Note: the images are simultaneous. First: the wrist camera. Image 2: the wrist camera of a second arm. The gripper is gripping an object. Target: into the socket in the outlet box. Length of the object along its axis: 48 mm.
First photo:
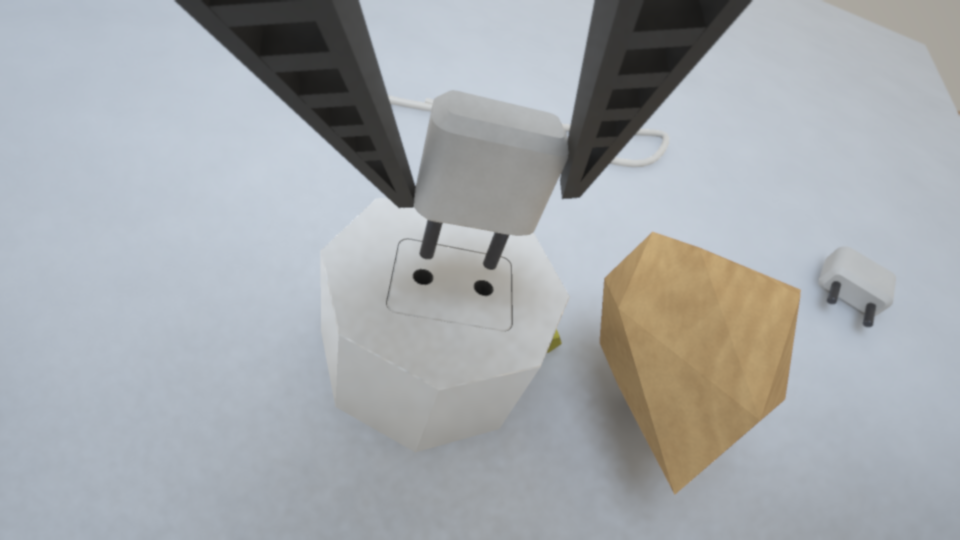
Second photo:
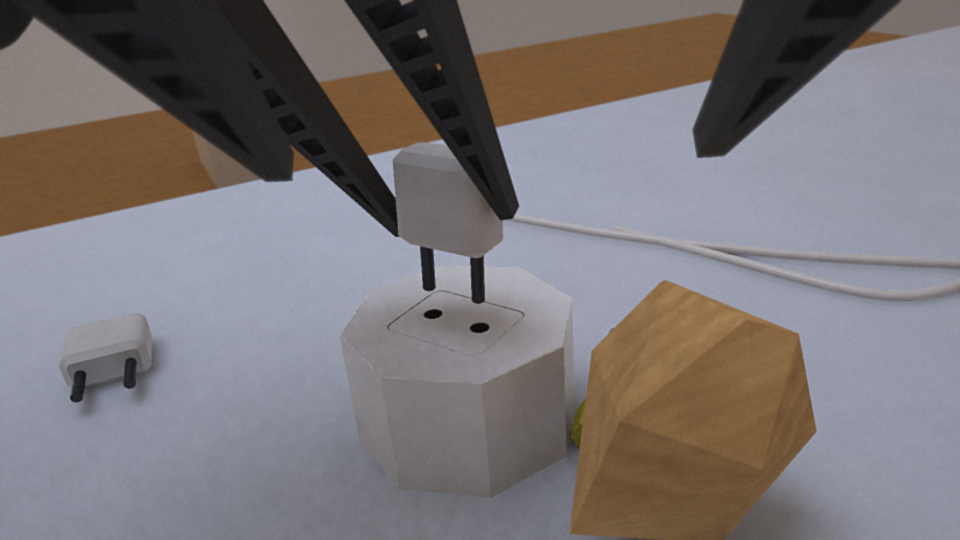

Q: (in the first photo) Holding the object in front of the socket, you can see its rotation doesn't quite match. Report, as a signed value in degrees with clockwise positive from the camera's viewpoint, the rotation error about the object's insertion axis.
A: -3 degrees
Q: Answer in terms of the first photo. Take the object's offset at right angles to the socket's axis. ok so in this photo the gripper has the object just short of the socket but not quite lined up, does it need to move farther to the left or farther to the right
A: farther to the right
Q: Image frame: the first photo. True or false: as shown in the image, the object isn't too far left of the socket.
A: False
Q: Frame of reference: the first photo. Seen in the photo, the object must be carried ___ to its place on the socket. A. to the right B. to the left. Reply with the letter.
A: A
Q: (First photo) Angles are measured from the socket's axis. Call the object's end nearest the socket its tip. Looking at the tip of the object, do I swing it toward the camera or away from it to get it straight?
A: Away
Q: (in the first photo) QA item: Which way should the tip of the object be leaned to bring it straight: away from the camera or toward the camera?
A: The tip should be leaned 3° away from the camera.
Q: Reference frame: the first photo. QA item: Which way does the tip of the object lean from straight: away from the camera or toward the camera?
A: The tip leans 3° toward the camera.
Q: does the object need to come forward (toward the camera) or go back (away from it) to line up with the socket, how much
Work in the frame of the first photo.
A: forward, 0.7 mm
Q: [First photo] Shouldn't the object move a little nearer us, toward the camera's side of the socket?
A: Yes
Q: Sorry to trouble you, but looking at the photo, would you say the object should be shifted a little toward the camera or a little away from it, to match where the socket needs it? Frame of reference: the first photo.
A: toward
